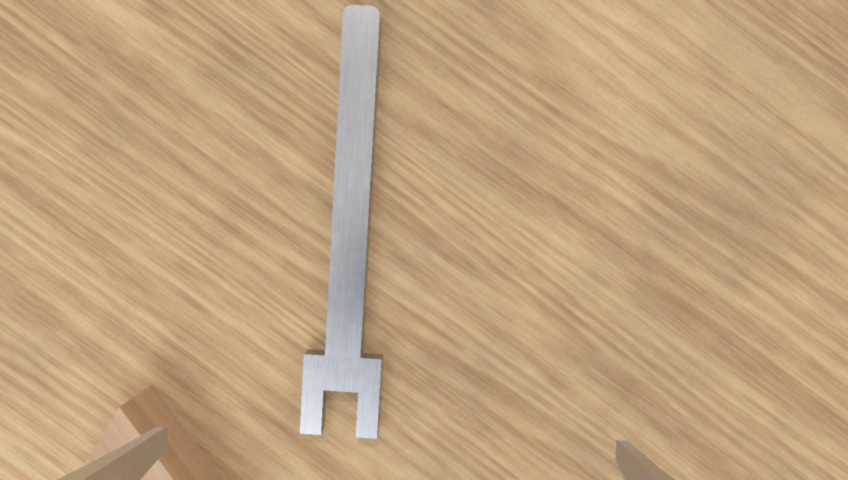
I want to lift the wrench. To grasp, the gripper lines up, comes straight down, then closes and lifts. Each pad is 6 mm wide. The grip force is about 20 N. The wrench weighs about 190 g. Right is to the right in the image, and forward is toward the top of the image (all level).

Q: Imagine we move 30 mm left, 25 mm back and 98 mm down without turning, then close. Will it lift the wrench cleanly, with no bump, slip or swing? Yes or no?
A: No

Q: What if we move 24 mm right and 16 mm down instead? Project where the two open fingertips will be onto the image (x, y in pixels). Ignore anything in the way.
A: (282, 415) and (692, 426)

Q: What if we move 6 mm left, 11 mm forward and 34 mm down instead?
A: (196, 354) and (564, 363)

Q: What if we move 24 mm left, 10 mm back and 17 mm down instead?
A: (103, 450) and (504, 462)

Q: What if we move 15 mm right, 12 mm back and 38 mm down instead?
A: (270, 428) and (630, 439)

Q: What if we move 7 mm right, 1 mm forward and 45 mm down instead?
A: (251, 378) and (600, 388)

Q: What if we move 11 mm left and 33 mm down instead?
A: (175, 393) and (545, 403)
